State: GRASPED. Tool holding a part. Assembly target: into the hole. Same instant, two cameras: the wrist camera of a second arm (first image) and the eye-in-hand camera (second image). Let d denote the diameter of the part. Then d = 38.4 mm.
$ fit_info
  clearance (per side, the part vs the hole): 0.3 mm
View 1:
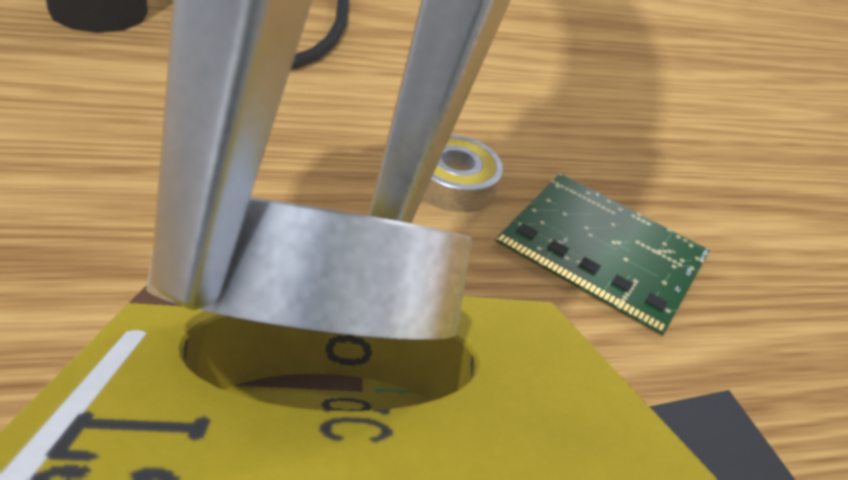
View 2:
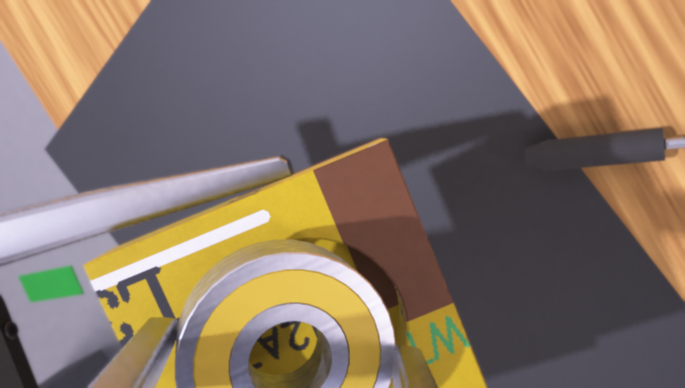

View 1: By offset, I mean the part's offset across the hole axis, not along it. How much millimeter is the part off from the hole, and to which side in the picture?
3.8 mm to the left
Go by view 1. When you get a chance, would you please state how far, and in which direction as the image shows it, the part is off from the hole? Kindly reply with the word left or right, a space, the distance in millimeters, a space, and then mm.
left 3.8 mm
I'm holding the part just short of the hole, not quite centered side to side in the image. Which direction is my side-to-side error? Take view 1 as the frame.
Leftward.
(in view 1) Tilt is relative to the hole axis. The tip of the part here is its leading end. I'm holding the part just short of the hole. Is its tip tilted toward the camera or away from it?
Toward the camera.
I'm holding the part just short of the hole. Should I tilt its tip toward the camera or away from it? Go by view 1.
Away from the camera.
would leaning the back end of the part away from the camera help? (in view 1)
no
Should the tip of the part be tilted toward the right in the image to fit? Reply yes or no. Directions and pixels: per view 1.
yes
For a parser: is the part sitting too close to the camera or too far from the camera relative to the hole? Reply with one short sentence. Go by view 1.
It is too close to the camera.
